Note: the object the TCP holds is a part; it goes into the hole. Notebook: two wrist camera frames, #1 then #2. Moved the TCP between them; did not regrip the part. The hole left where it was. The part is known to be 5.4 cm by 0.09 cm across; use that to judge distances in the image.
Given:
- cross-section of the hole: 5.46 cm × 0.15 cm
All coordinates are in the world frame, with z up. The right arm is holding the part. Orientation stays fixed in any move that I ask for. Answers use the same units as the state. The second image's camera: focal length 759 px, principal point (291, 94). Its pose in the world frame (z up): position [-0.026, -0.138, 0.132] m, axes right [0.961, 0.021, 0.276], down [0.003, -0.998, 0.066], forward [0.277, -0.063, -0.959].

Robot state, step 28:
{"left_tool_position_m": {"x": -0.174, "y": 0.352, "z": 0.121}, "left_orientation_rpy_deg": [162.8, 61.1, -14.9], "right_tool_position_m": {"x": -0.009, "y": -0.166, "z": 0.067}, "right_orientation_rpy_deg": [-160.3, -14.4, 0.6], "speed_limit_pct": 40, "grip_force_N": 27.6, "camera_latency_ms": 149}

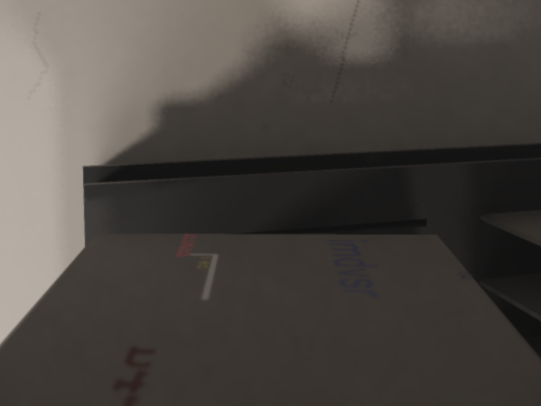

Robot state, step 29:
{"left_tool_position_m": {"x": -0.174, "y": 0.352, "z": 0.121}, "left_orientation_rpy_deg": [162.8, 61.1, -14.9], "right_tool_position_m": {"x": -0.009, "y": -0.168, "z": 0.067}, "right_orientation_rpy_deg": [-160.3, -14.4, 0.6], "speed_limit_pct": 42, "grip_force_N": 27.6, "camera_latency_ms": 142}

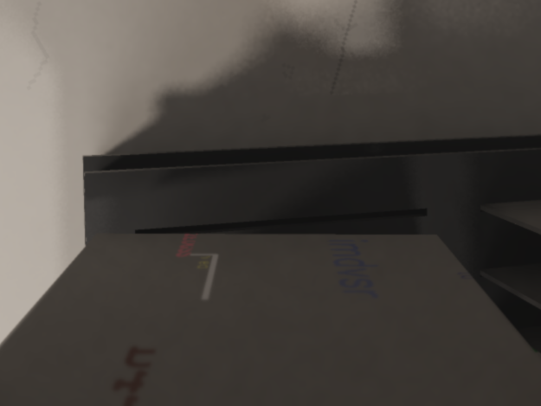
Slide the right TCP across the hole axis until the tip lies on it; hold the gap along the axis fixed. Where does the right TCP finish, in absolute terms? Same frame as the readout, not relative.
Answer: {"x": -0.001, "y": -0.169, "z": 0.067}
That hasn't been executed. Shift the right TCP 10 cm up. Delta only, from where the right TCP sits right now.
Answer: {"x": 0.000, "y": 0.000, "z": 0.100}
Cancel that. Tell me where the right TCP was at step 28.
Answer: {"x": -0.009, "y": -0.166, "z": 0.067}
